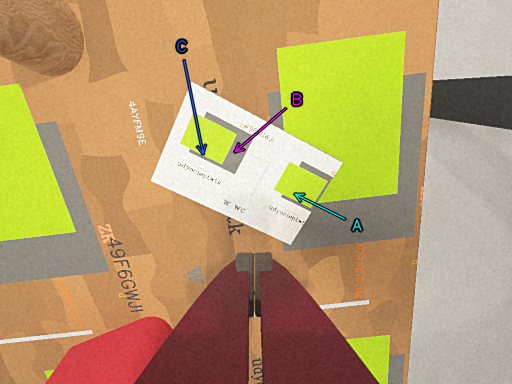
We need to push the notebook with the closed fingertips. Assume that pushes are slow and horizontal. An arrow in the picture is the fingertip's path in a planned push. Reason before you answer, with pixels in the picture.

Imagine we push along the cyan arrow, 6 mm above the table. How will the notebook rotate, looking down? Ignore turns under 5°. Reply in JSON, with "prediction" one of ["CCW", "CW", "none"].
Center of mass: (246, 169)
Path: (344, 219) to (295, 194)
The line of the push goes through the center of mass.
That leaves almost no lever to turn it.
Answer: {"prediction": "none"}
